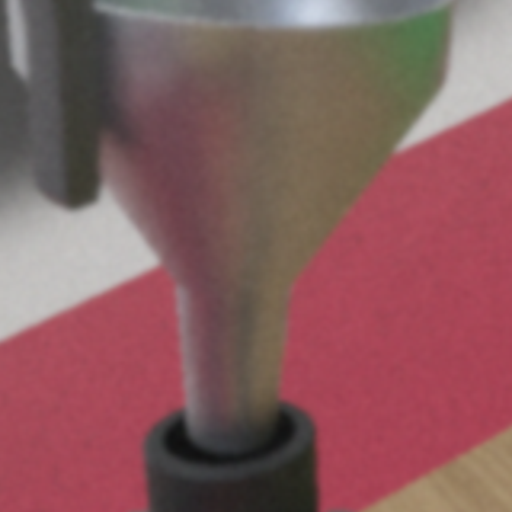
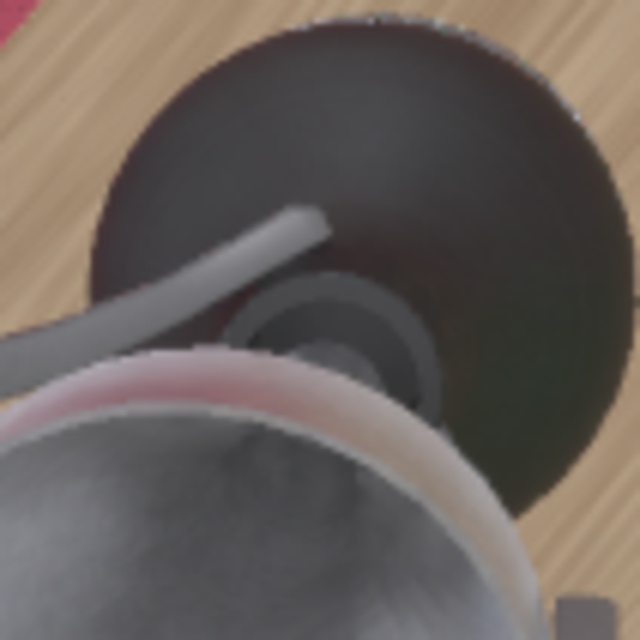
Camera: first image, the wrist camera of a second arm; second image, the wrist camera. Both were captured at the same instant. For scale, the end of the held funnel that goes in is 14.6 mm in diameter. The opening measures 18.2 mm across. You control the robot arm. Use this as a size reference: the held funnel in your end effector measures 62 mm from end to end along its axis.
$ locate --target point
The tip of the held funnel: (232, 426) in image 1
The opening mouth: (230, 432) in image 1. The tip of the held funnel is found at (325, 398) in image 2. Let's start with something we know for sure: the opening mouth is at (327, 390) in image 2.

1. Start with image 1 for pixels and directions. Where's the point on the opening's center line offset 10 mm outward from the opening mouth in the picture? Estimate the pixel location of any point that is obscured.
(225, 365)
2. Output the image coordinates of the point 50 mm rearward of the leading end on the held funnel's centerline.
(238, 72)
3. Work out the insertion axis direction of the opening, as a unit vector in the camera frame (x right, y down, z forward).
[0.00, 0.96, 0.30]
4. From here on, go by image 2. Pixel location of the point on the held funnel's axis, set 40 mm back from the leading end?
(249, 587)
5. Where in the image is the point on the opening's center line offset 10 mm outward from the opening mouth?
(317, 414)
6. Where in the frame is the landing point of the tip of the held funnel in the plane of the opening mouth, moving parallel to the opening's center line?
(326, 395)
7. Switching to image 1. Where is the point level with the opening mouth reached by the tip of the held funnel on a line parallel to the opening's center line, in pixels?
(232, 433)
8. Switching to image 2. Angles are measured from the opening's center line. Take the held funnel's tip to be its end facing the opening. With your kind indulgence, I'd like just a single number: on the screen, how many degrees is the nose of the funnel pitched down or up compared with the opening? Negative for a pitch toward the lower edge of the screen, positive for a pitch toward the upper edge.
+9°
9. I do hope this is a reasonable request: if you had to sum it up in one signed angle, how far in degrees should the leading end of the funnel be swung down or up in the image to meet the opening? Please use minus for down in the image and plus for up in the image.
-9°
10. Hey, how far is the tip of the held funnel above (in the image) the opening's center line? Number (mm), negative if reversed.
-0.5
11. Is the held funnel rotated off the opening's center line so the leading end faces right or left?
right
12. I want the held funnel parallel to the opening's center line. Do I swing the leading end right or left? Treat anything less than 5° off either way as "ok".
ok
